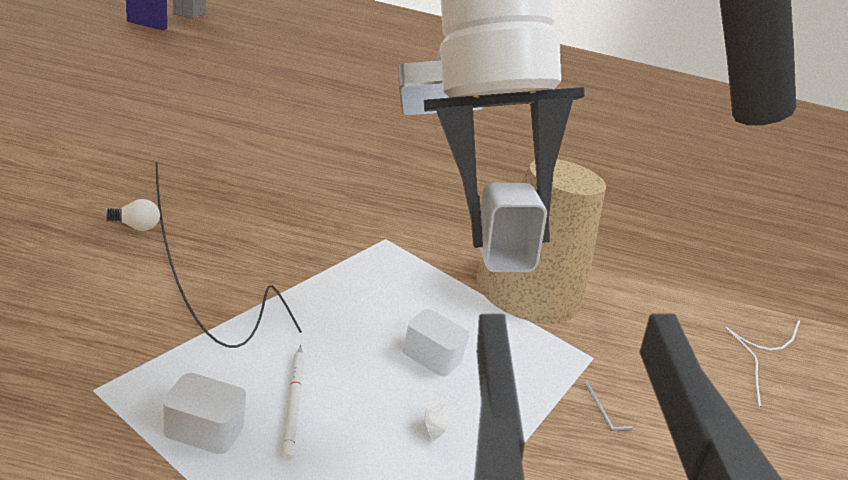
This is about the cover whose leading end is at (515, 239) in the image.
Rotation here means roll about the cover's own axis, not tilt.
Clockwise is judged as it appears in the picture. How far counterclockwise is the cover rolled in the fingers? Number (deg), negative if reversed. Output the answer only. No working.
-7
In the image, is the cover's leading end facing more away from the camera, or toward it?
toward
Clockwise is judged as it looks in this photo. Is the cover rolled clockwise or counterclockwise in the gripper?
clockwise
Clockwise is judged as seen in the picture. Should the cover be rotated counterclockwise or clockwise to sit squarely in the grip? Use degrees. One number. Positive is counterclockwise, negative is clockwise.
7
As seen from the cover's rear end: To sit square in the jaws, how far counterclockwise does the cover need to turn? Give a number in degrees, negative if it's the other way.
-7
